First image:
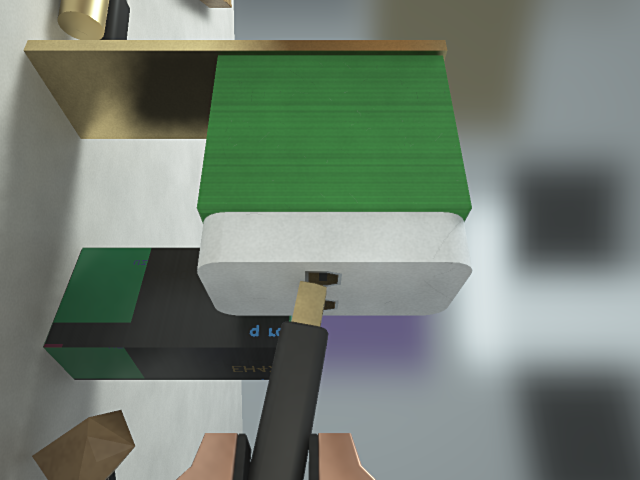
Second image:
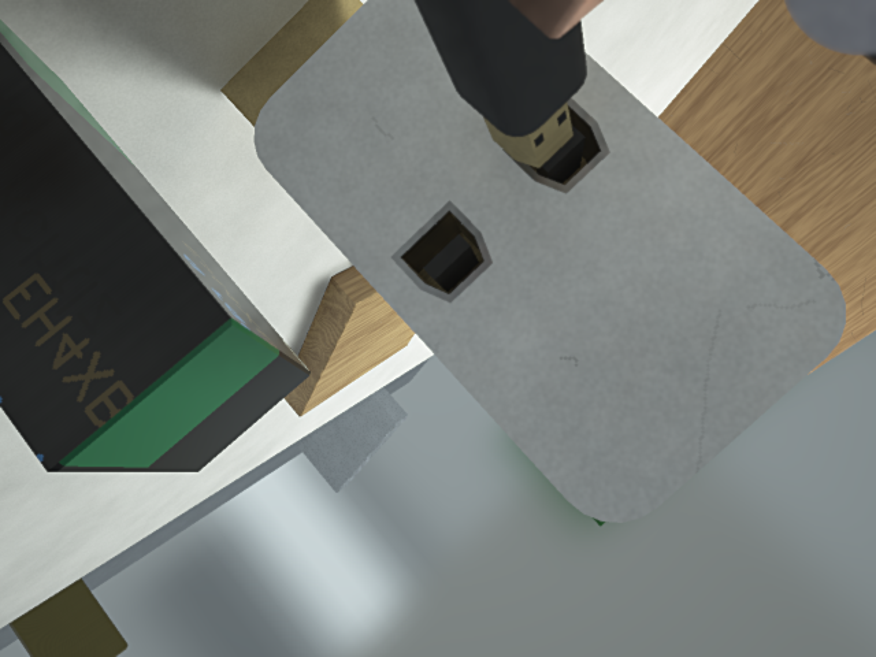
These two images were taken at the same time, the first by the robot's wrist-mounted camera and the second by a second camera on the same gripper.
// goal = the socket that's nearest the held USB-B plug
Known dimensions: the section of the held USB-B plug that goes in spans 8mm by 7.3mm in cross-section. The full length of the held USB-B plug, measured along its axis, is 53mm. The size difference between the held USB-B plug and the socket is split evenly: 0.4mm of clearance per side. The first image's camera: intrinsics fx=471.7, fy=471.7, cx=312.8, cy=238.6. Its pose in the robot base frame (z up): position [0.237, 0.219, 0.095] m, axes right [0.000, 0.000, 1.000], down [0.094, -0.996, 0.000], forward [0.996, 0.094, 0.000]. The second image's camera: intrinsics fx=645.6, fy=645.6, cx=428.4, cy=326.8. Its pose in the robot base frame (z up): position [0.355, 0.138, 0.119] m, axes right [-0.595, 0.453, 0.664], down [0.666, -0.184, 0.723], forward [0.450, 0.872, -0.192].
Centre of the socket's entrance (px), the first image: (323, 279)
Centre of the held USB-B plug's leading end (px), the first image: (313, 288)
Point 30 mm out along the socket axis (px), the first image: (324, 392)
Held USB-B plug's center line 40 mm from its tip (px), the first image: (282, 443)
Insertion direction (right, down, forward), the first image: [0.00, -0.88, 0.48]
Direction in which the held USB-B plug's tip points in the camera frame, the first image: [0.18, -0.86, 0.47]
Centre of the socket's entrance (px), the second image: (560, 146)
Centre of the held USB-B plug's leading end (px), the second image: (536, 135)
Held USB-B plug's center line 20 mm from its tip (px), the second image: (505, 31)
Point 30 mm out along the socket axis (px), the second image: (566, 9)
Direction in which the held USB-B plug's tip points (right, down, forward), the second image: [0.30, 0.22, 0.93]
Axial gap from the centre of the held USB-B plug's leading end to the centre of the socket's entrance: 2 mm
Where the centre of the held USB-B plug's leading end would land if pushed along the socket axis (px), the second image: (536, 141)
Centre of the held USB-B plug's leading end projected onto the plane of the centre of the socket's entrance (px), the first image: (313, 281)
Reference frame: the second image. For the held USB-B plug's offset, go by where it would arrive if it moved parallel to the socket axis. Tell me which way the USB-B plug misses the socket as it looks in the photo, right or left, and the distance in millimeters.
Left, 3 millimeters
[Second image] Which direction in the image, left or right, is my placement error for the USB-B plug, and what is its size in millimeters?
Left, 3 mm
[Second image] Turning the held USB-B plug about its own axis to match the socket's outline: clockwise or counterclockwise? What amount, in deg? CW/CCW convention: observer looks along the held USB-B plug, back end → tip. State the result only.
0°
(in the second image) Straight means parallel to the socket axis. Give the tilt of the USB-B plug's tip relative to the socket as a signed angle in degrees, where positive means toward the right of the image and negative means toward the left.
+7°
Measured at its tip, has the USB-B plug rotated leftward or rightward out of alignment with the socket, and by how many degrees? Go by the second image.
Rightward, 7°
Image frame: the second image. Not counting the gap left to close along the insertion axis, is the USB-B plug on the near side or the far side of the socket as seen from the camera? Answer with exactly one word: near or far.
far
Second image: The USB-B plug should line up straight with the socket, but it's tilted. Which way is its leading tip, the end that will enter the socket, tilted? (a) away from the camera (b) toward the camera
b
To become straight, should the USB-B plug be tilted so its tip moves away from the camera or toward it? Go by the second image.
It should be tilted so its tip moves away from the camera.
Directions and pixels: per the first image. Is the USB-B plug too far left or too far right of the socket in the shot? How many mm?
Left, 3 mm
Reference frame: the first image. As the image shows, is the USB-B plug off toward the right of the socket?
No
